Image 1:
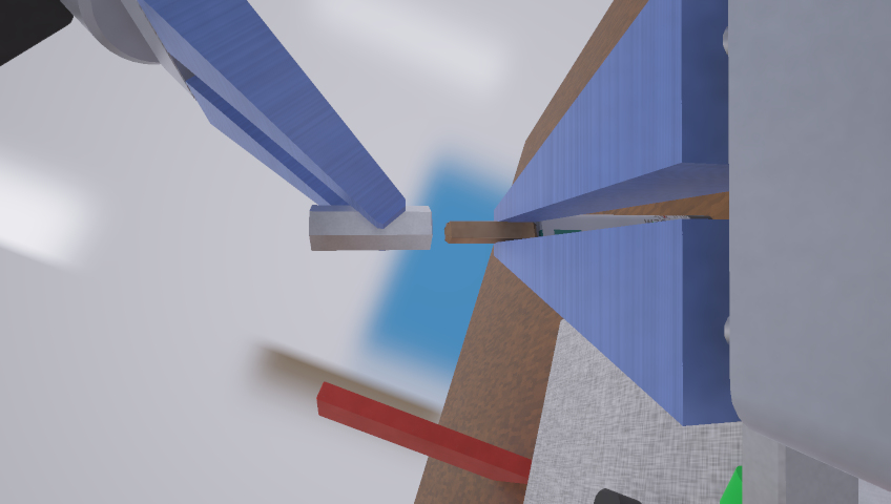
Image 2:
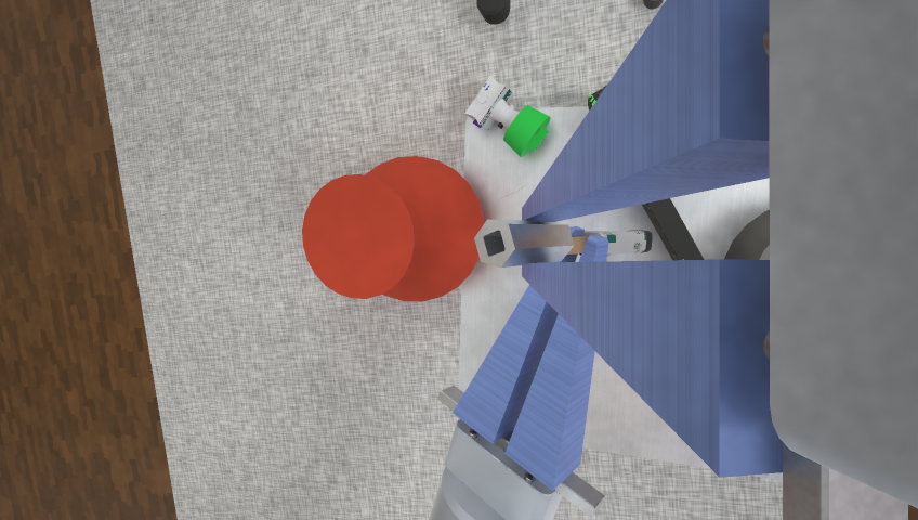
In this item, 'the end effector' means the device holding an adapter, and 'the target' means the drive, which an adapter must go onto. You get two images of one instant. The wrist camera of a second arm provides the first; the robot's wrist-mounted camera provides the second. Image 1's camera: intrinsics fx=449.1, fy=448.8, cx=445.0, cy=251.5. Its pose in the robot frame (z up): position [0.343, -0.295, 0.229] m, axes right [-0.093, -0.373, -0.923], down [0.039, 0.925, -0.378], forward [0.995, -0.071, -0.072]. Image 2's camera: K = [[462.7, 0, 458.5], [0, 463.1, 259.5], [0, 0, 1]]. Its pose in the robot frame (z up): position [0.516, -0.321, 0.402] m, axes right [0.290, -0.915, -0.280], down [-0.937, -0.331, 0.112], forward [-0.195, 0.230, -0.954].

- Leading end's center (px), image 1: (429, 227)
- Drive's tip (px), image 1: (445, 232)
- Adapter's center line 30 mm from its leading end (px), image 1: (341, 227)
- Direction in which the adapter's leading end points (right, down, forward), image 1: [0.98, -0.01, 0.17]
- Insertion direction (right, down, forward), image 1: [0.98, 0.00, 0.17]
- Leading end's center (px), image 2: (555, 240)
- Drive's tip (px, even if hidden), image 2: (555, 246)
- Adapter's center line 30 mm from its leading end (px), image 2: (511, 242)
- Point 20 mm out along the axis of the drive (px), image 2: (528, 248)
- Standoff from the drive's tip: 5.1 mm
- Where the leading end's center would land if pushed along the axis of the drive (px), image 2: (562, 240)
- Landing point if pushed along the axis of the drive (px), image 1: (444, 227)

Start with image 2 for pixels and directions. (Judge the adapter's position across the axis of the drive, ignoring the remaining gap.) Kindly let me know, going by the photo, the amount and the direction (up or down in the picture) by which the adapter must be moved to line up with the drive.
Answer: Down, 2.1 mm

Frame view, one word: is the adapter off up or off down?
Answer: up

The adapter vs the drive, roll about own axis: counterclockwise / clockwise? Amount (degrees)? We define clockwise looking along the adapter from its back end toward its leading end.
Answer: Counterclockwise, 22.1°

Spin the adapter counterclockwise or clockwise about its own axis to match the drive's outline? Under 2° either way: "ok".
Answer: Clockwise

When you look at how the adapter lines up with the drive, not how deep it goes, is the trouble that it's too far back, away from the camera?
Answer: No

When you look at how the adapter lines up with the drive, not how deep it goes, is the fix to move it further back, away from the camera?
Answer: Yes

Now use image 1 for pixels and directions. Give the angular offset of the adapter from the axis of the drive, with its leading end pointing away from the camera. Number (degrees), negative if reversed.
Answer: 0.1
